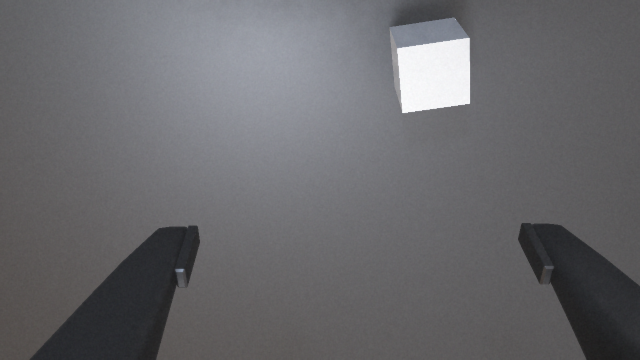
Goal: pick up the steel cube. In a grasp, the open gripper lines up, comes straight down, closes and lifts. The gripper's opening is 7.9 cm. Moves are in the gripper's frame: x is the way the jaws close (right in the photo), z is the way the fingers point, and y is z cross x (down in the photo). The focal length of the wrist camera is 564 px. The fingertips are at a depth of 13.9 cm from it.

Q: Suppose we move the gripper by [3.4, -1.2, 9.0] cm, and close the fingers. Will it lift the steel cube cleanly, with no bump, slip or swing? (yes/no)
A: yes

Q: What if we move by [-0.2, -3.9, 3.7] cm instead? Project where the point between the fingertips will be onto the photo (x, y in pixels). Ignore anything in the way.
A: [345, 32]

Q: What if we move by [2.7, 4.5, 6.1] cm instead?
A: [414, 229]
